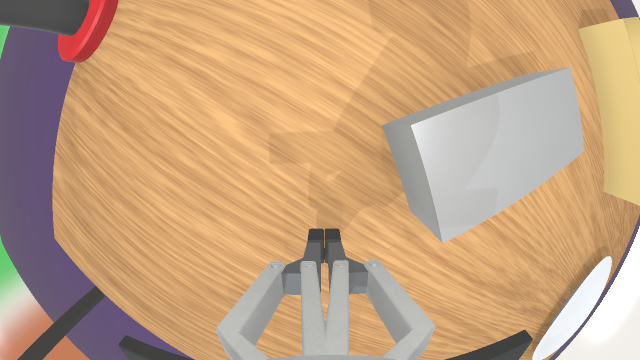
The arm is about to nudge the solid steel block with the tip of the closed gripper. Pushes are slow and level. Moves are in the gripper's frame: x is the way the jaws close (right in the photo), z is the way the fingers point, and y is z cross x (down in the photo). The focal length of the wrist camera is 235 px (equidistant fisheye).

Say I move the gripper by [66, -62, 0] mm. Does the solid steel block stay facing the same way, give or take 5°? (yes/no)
no
